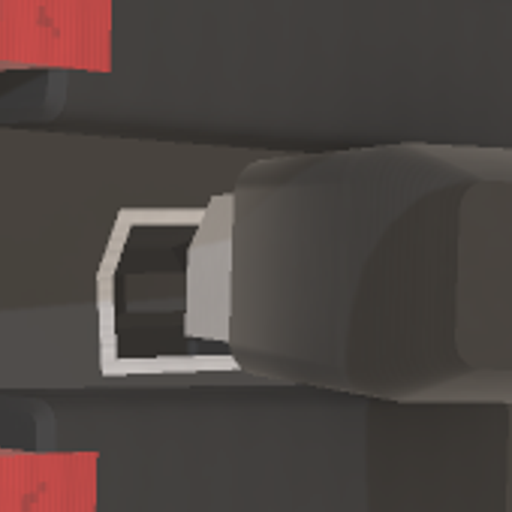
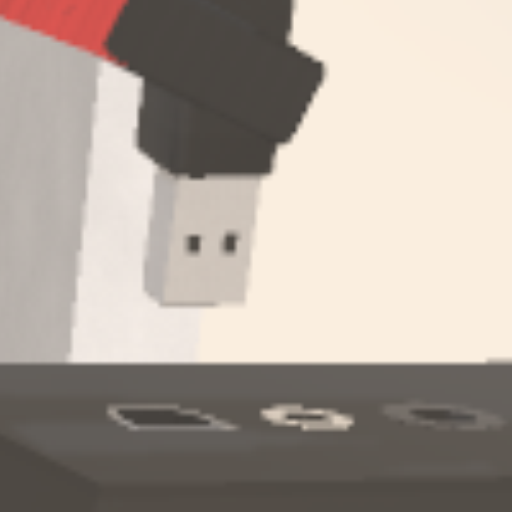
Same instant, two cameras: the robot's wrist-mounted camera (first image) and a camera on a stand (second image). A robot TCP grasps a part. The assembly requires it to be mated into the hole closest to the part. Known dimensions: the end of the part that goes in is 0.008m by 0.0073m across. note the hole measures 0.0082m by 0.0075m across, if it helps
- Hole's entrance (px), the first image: [184, 290]
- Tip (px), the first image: [261, 267]
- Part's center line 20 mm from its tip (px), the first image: [384, 271]
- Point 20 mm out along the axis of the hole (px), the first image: [299, 249]
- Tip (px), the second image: [186, 294]
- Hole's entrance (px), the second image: [165, 419]
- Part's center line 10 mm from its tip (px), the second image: [200, 184]
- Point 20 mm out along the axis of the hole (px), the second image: [188, 193]
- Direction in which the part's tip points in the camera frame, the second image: [-0.12, 0.99, 0.10]
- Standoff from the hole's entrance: 11.1 mm
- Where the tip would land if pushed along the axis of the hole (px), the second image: [174, 419]
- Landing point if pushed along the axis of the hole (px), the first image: [200, 288]
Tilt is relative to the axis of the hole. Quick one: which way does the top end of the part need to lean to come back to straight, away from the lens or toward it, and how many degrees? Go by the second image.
Away from the lens, 7°
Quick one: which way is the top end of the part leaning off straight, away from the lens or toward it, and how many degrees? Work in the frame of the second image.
Toward the lens, 7°
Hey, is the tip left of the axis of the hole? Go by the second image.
No
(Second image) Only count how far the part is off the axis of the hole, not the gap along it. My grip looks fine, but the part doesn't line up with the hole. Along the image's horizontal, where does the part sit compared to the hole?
To the right of it.
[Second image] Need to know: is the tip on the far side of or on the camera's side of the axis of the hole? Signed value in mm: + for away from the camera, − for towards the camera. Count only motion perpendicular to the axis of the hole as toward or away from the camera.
0.5
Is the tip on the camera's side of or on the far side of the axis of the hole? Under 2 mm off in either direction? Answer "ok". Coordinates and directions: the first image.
ok
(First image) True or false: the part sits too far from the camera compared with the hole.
True
